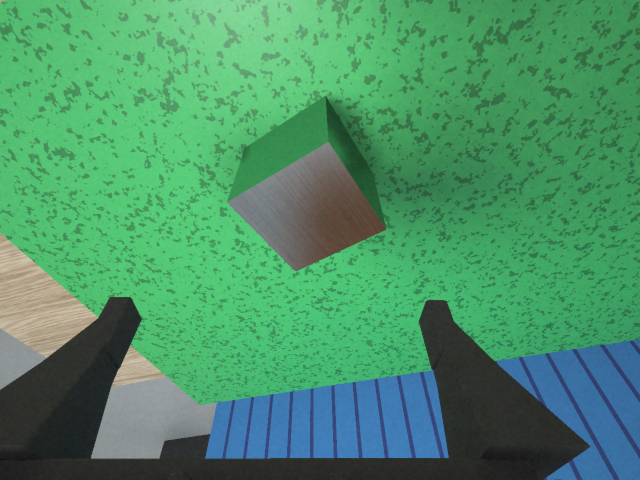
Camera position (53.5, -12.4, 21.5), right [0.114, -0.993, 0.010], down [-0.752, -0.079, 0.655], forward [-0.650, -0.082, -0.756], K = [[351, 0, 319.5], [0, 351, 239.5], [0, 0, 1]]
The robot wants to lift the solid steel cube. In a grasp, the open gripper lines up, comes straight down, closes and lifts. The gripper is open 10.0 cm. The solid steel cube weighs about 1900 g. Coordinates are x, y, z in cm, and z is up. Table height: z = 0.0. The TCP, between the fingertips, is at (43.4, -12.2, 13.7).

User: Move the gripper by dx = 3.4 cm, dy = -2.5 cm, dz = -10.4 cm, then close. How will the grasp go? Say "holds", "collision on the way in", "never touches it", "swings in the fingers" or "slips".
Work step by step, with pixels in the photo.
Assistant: Open fingertips: (249, 107) and (442, 112)
Their height above the table: 3.4 cm
Way in: clear.
The fingers overlap it by 2.9 cm from their tips.
They meet a corner or a slope.
That's too steep for friction to hold.
Answer: slips

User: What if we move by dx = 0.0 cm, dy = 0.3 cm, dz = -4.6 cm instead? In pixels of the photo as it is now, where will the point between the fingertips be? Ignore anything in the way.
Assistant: (281, 227)

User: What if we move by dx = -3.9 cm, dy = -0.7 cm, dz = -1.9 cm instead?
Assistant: (296, 330)

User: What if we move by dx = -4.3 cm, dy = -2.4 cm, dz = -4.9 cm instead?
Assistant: (329, 289)

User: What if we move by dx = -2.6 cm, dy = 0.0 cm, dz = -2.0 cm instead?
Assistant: (281, 310)

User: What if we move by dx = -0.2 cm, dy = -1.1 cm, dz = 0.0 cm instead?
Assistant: (311, 314)

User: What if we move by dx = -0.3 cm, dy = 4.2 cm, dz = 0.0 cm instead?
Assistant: (161, 307)

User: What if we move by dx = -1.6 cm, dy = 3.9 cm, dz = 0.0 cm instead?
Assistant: (173, 328)

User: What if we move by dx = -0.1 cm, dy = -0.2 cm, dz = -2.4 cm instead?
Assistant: (289, 265)
